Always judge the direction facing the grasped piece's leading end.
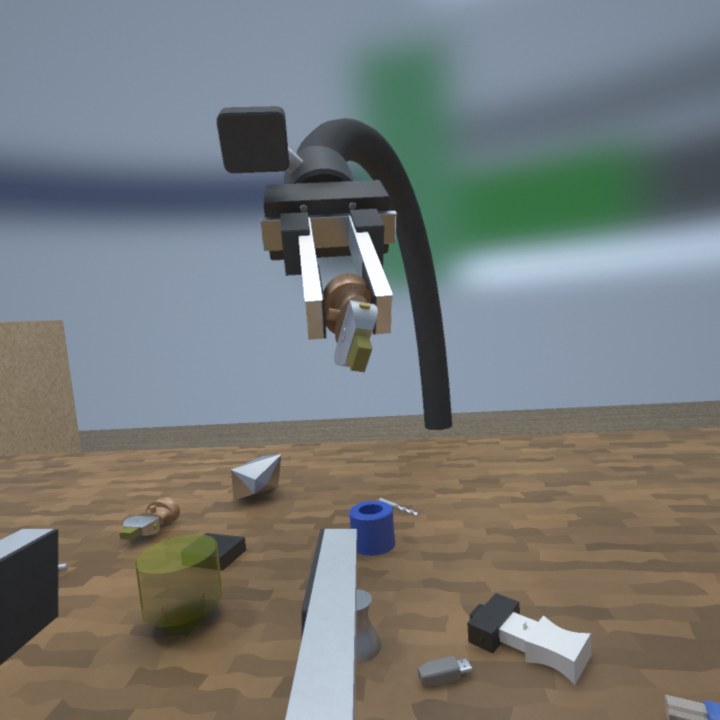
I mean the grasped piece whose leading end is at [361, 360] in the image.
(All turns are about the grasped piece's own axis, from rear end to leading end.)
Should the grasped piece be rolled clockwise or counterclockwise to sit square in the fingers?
counterclockwise
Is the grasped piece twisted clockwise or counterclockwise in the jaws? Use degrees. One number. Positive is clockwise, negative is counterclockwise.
16
